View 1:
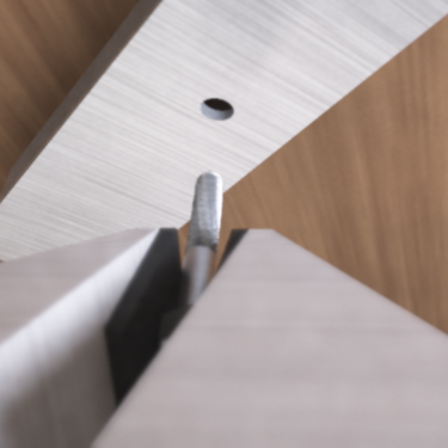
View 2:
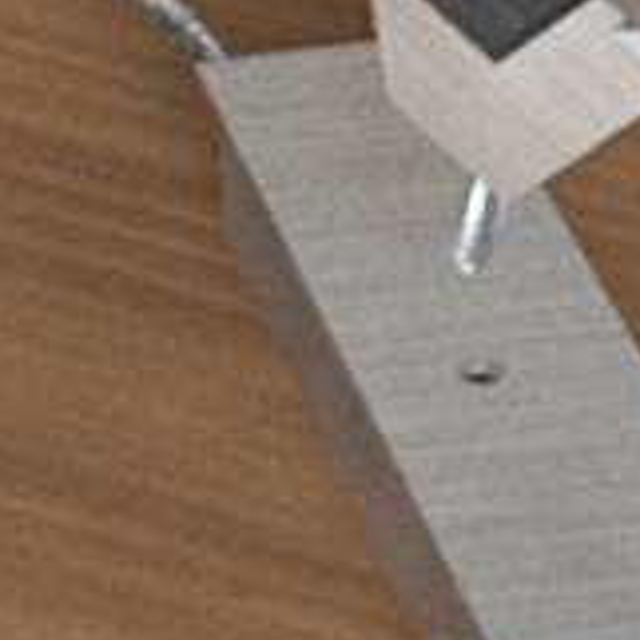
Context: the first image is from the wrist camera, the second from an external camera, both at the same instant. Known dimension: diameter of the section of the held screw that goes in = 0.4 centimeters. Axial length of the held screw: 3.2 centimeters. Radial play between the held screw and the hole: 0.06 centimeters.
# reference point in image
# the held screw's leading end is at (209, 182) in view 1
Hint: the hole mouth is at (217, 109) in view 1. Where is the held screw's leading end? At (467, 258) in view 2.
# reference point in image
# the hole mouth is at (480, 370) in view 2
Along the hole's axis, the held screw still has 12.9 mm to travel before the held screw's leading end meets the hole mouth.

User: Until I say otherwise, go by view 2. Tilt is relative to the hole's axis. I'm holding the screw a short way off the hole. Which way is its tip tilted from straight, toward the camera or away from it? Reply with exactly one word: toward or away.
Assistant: away
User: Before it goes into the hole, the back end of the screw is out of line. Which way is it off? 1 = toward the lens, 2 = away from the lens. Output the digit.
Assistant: 1
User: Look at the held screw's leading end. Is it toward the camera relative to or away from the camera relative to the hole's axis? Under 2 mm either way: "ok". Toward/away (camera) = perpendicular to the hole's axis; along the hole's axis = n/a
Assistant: ok
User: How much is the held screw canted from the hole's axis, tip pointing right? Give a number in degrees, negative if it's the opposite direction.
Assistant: -12
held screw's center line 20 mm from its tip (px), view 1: (198, 275)
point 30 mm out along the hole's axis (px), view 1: (185, 283)
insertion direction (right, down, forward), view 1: [0.02, -0.79, 0.61]
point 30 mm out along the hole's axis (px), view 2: (482, 111)
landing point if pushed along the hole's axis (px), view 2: (466, 368)
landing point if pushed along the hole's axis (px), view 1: (221, 115)
